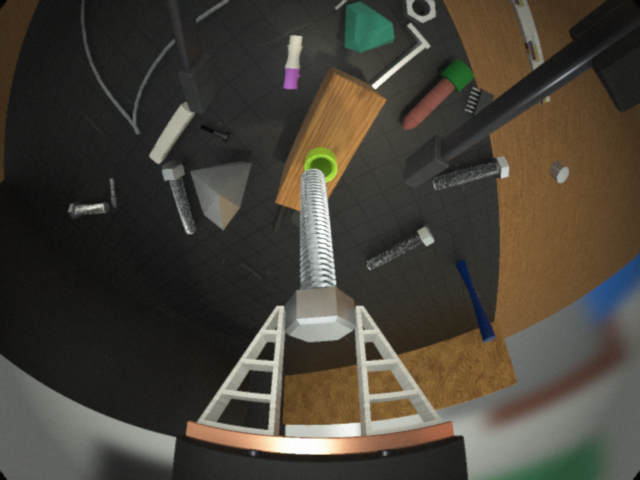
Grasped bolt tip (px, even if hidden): [313, 177]
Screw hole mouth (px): [320, 169]
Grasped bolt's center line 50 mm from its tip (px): [315, 234]
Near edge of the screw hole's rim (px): [321, 158]
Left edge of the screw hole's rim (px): [308, 169]
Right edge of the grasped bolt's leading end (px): [323, 177]
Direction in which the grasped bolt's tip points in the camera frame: [-0.05, -0.76, 0.65]
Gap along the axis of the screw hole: 12.1 mm
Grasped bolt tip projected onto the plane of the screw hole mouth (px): [313, 169]
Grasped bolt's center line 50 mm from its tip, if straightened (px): [310, 229]
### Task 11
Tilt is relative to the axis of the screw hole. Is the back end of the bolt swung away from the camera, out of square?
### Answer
Yes
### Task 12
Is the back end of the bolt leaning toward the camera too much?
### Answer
No
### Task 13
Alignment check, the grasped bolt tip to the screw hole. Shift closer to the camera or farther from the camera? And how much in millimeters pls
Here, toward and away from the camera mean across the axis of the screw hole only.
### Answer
Farther, 0.1 mm
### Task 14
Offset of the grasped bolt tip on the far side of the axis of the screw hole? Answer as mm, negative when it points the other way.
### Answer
-0.1
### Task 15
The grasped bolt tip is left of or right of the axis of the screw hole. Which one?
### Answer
Left
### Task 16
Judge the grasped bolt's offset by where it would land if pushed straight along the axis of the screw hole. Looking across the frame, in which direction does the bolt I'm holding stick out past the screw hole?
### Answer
To the left.
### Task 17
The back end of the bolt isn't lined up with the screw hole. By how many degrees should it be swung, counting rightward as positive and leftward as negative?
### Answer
-3°
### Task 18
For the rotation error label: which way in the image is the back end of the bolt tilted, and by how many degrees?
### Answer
Right, 3°
